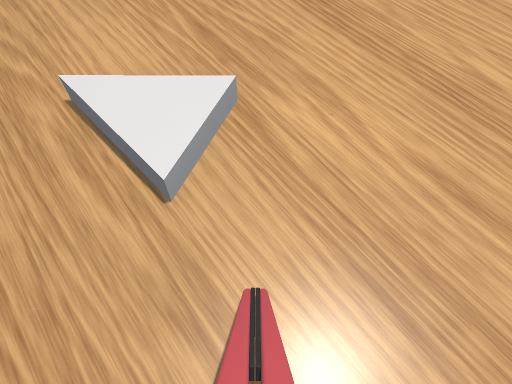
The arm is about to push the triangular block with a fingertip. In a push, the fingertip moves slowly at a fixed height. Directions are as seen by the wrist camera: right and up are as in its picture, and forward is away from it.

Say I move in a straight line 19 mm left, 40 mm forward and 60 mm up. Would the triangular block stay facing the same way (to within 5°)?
No.
